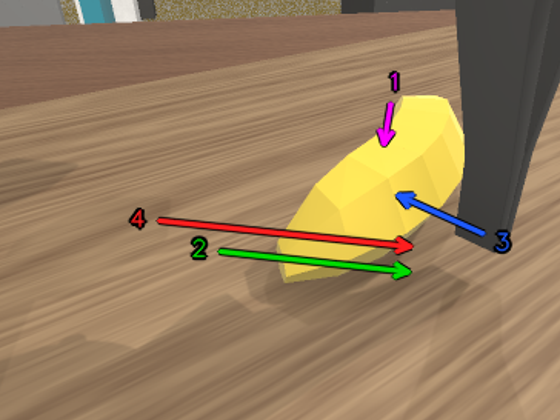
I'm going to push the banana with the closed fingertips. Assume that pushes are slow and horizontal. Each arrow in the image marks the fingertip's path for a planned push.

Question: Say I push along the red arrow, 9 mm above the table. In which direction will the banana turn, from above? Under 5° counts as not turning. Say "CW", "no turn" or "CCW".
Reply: CCW
